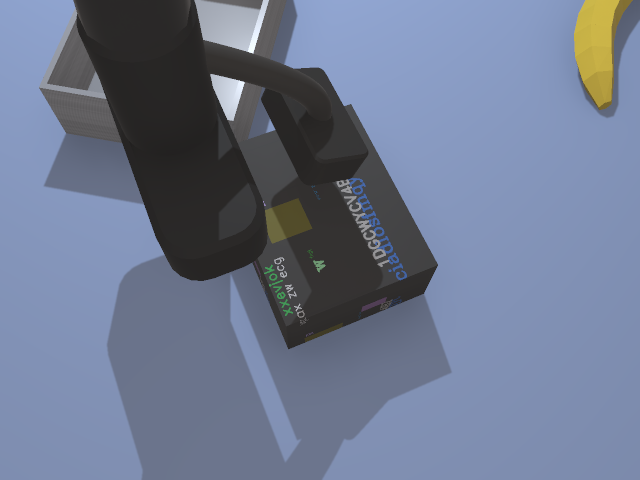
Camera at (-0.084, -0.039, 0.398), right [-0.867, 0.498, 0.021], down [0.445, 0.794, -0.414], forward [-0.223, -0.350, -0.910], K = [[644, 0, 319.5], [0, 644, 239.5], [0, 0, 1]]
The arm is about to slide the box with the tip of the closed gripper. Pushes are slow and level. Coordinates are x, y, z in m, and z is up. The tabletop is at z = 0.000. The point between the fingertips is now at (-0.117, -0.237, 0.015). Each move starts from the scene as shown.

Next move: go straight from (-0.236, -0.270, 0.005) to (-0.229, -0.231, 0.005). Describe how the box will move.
It slides, and turns clockwise by about 10° (seen from above).

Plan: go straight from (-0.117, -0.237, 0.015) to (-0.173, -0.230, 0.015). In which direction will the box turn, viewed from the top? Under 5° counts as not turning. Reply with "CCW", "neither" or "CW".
CW

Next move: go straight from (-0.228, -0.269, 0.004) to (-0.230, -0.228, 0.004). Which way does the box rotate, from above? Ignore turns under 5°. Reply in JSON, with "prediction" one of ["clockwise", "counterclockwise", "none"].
{"prediction": "clockwise"}

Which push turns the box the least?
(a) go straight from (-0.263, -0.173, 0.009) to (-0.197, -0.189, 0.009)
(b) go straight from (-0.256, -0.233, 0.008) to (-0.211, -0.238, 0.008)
(a)
